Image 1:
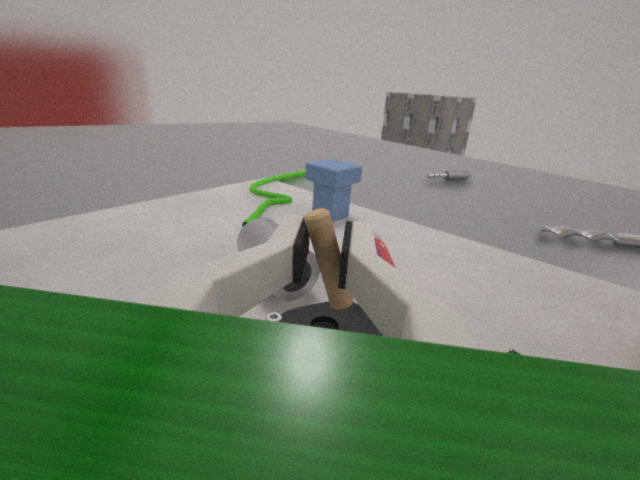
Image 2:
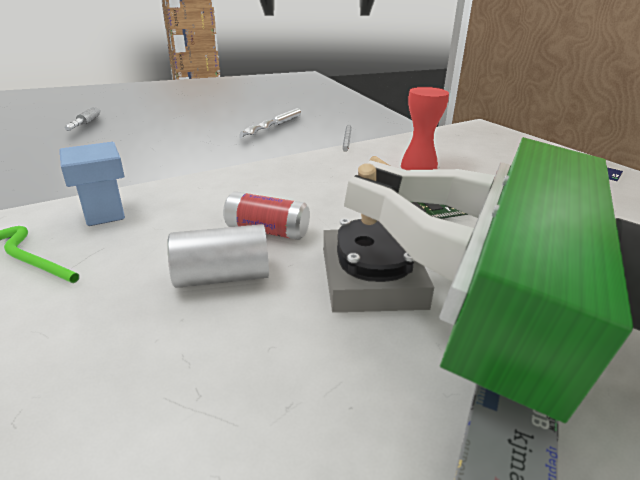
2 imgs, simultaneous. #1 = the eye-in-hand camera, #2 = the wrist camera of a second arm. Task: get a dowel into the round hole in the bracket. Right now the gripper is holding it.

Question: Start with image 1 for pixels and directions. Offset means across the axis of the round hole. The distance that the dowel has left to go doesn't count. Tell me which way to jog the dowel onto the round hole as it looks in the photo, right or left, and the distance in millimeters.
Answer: Left, 5.9 millimeters

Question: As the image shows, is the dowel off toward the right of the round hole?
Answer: Yes

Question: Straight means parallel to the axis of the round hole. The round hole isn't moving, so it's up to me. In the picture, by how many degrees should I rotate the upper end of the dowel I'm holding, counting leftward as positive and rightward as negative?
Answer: -19°
